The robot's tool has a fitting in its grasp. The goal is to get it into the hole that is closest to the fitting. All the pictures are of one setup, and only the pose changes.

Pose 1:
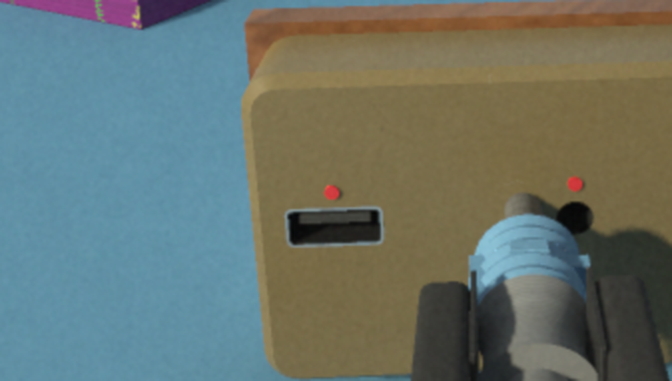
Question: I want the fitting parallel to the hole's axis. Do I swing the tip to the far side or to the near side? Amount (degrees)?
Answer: 0°

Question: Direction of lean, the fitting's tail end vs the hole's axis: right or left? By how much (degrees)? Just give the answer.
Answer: 0°

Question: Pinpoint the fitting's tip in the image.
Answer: (522, 207)

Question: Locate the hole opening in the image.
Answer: (574, 218)

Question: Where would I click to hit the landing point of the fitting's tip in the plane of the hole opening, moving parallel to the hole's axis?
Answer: (522, 207)

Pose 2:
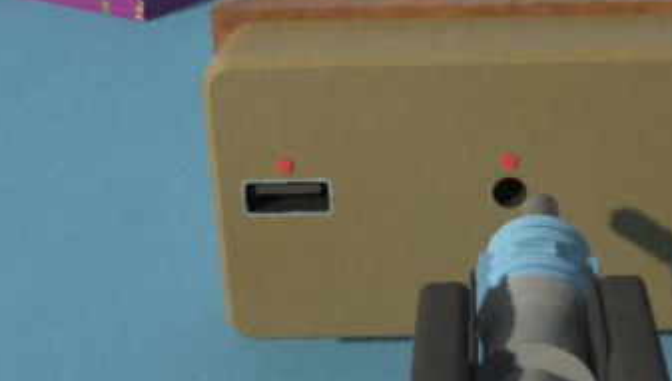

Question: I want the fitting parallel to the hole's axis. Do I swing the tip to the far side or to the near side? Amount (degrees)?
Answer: 0°

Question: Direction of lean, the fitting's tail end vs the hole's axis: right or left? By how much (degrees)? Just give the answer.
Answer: 3° left

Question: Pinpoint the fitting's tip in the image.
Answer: (540, 208)

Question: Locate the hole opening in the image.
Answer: (509, 192)

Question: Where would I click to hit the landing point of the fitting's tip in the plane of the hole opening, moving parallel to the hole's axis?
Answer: (538, 169)

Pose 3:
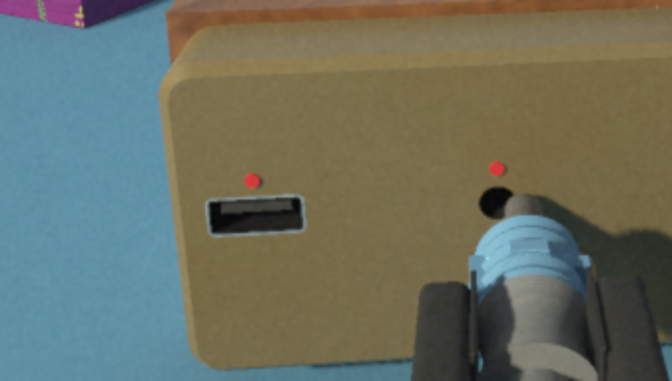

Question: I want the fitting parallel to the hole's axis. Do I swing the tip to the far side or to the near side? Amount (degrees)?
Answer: 0°

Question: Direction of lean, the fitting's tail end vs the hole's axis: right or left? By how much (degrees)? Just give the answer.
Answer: 2° left

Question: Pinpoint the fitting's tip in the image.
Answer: (523, 208)

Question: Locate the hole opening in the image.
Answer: (497, 203)

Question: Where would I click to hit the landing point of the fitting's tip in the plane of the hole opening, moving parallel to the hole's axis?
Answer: (522, 202)
